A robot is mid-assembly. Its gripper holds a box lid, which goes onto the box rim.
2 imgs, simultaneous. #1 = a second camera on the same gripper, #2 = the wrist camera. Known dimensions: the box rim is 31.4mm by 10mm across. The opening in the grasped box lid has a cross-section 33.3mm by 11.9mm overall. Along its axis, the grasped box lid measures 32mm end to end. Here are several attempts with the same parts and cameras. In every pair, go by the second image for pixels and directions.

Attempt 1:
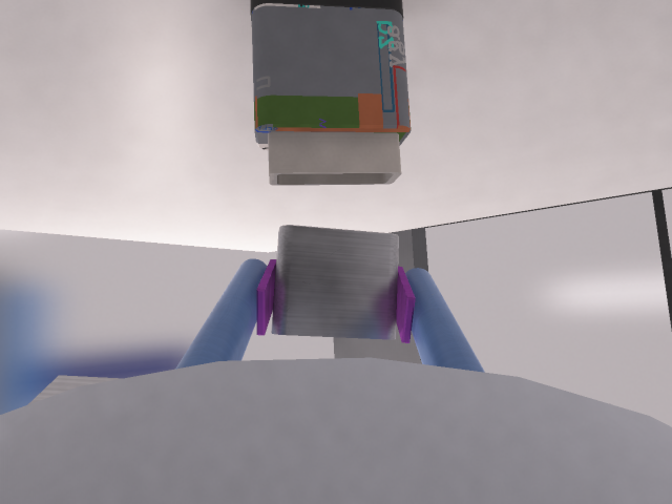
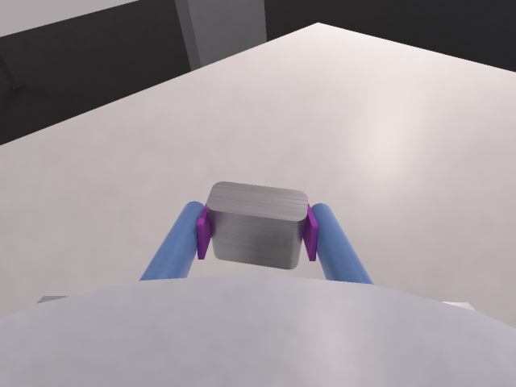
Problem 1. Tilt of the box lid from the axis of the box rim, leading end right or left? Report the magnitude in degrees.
left, 6°

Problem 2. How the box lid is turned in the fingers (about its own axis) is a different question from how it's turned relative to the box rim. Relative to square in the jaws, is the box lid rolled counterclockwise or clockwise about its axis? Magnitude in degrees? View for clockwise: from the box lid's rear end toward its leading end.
clockwise, 9°

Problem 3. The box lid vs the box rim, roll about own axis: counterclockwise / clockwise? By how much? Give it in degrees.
clockwise, 2°

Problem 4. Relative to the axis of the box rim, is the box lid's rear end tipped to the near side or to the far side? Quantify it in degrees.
near side, 2°
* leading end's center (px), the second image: (256, 249)

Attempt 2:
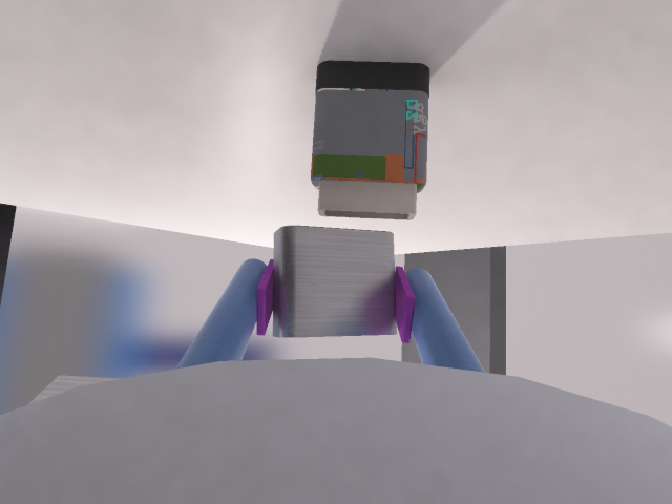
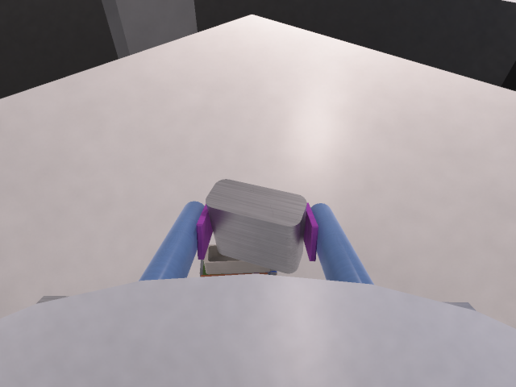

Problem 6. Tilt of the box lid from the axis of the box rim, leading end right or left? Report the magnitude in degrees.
right, 4°

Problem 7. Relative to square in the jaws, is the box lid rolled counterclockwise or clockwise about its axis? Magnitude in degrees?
clockwise, 20°

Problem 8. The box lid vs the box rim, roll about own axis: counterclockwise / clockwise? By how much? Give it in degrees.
clockwise, 23°

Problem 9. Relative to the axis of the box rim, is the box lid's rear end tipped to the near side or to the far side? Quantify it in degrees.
near side, 1°
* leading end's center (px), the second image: (259, 249)

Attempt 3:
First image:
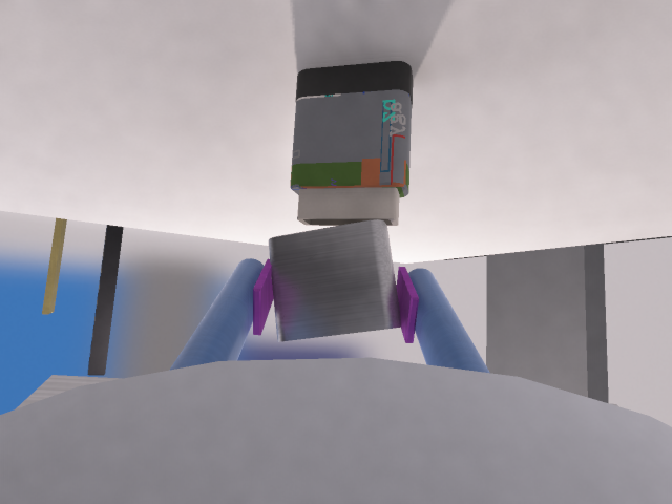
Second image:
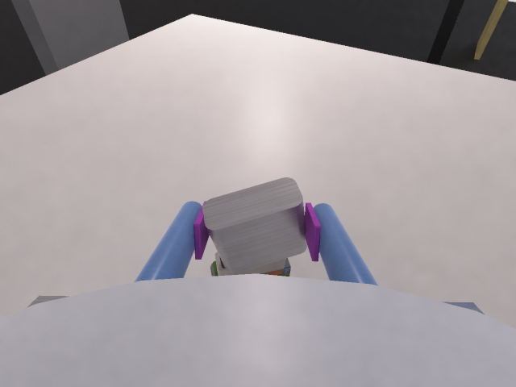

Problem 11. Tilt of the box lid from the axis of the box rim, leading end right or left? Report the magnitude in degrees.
right, 10°

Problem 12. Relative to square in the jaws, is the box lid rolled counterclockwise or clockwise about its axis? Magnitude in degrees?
counterclockwise, 14°

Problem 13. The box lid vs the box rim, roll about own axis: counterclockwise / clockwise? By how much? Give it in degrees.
clockwise, 1°

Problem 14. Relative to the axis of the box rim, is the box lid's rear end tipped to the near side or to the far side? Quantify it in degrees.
near side, 3°
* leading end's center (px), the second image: (264, 248)

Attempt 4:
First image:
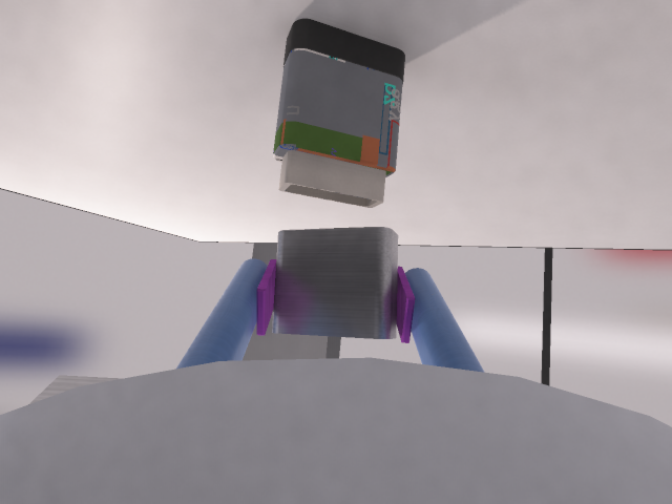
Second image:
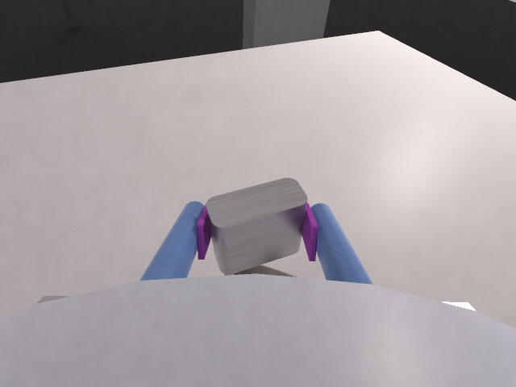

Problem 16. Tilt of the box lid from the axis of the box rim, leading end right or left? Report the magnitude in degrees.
right, 3°

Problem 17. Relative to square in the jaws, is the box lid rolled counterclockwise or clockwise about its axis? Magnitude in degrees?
counterclockwise, 21°

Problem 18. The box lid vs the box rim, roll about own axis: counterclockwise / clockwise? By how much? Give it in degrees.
counterclockwise, 40°

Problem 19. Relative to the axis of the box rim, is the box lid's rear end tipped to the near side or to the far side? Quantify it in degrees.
near side, 1°
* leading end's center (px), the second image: (257, 249)

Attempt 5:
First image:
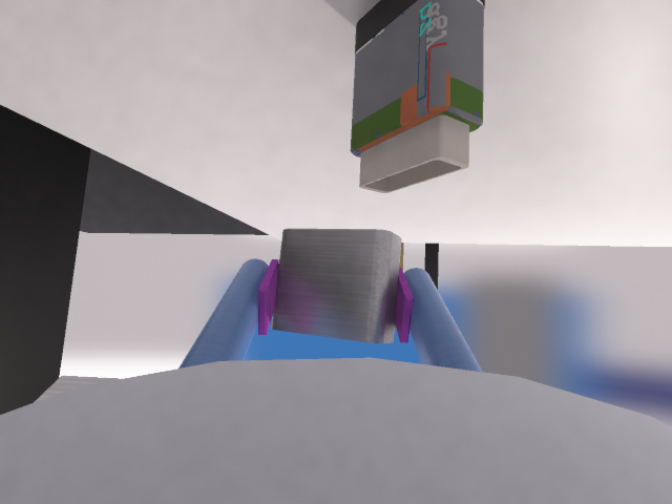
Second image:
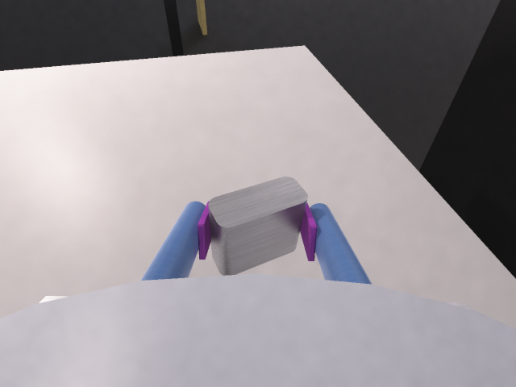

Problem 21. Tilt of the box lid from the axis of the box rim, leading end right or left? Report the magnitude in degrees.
left, 3°

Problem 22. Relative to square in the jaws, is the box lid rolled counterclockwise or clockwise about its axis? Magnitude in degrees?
counterclockwise, 27°

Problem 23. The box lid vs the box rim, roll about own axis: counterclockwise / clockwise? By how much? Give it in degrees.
clockwise, 31°

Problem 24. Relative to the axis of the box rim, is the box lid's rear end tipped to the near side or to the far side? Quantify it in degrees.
0°
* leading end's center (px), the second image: (255, 250)
